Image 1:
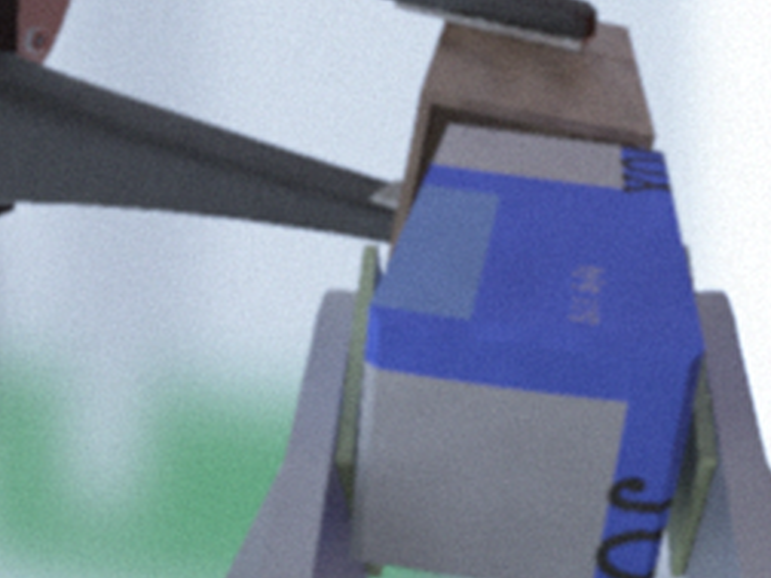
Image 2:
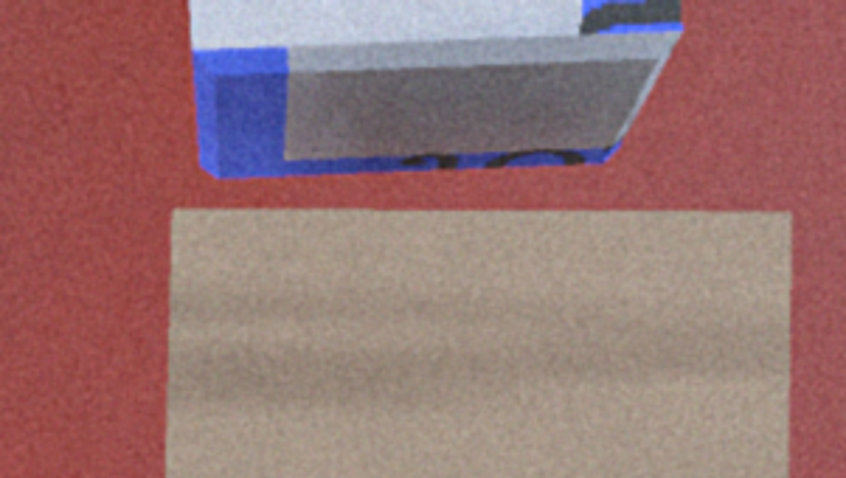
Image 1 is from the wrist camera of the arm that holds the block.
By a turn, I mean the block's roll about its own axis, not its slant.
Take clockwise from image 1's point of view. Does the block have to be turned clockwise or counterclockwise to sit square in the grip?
counterclockwise
